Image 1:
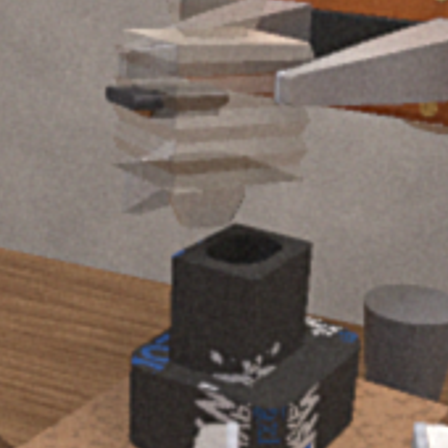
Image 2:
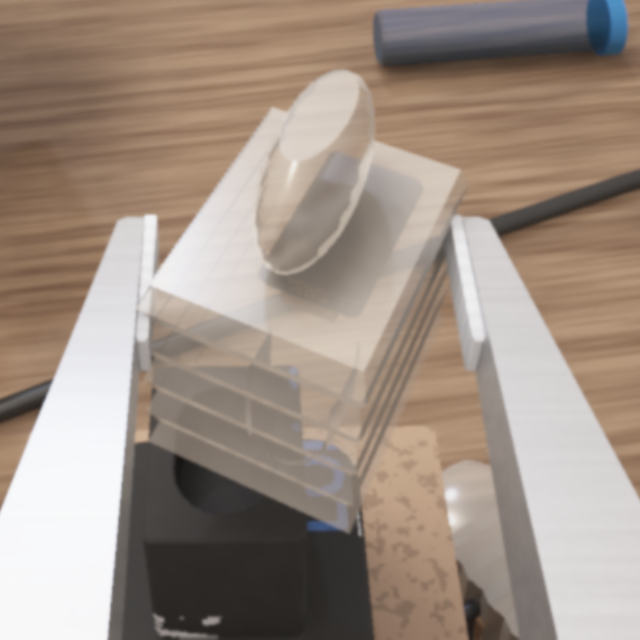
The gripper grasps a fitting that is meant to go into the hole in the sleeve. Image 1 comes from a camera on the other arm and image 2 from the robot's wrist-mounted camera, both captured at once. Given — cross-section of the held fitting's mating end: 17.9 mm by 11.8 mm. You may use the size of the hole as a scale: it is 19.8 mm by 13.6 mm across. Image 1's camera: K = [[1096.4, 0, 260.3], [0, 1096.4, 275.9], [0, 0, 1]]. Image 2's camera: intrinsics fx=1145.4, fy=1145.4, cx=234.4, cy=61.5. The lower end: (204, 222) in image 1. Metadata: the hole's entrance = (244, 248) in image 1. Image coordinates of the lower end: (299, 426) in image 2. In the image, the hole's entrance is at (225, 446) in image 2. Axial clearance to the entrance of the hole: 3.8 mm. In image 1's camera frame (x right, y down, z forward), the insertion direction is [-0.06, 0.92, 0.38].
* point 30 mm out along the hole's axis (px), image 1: (252, 113)
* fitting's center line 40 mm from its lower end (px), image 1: (214, 38)
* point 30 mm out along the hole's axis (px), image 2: (217, 298)
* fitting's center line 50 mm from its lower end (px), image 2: (316, 164)
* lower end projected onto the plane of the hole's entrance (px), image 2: (299, 443)
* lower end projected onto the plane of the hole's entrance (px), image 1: (204, 238)

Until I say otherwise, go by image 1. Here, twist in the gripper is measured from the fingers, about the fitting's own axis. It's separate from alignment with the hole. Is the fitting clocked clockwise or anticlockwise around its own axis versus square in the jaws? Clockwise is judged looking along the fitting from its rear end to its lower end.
clockwise

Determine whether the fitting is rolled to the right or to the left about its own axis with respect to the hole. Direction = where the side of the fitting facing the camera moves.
left

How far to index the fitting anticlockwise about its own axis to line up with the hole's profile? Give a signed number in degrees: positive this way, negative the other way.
26

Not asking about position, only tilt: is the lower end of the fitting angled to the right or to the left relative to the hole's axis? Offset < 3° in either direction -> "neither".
neither

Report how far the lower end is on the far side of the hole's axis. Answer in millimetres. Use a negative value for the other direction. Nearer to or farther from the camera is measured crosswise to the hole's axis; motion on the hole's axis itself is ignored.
5

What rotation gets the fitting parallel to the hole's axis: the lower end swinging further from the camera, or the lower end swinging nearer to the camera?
further

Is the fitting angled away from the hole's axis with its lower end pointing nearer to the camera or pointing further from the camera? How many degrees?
nearer, 3°

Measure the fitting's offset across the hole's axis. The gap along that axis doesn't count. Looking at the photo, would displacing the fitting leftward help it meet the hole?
No

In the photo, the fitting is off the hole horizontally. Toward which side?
The left side

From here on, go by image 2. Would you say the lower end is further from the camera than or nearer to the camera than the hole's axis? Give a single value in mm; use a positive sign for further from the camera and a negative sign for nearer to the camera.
0

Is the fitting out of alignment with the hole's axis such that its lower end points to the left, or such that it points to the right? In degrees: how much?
left, 1°

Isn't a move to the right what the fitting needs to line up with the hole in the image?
No

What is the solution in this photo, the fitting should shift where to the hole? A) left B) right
A
